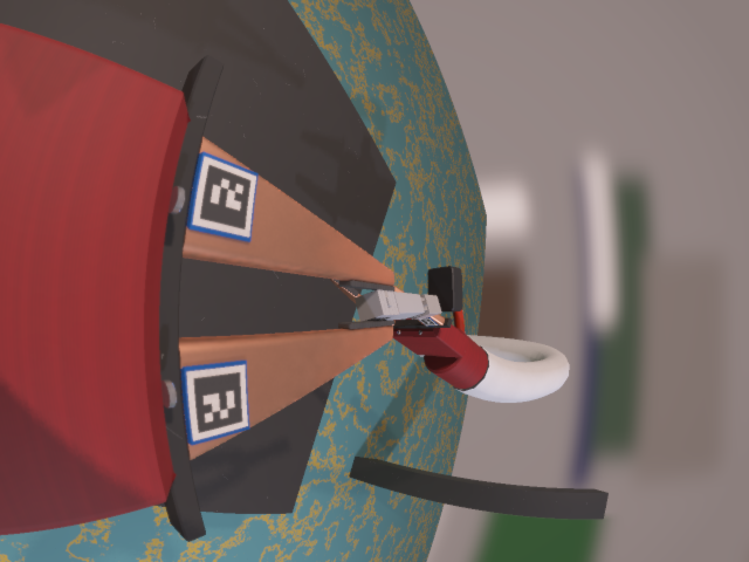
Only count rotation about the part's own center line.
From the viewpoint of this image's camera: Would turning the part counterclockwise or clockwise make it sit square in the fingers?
clockwise
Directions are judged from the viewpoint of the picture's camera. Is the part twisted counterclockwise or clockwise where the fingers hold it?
counterclockwise
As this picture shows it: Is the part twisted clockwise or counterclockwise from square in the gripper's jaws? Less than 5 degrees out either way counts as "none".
counterclockwise
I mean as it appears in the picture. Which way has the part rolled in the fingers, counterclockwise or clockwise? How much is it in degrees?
counterclockwise, 17.8 degrees
